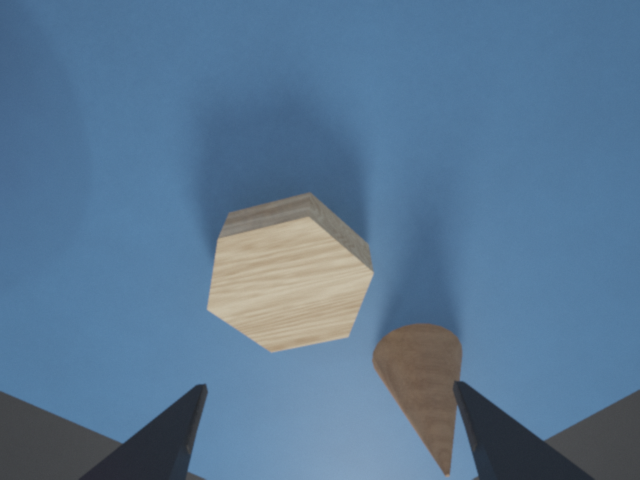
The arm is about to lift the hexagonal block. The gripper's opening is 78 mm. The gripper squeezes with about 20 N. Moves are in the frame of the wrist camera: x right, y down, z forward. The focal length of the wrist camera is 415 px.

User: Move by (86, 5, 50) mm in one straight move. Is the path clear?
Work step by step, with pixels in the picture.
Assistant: Path of the gripper's tip: (329, 386) to (523, 357)
Height above the table: 93 mm to 52 mm
Nothing is in the way.
Answer: Yes.

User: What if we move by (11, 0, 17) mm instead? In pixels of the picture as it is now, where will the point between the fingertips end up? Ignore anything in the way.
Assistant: (358, 369)

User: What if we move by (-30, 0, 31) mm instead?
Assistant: (252, 358)

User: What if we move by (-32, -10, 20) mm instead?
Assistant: (239, 339)

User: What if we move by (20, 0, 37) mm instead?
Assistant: (376, 354)

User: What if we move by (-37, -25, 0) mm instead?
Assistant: (213, 308)

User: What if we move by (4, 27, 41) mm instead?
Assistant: (336, 416)

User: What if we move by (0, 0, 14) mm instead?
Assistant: (328, 372)
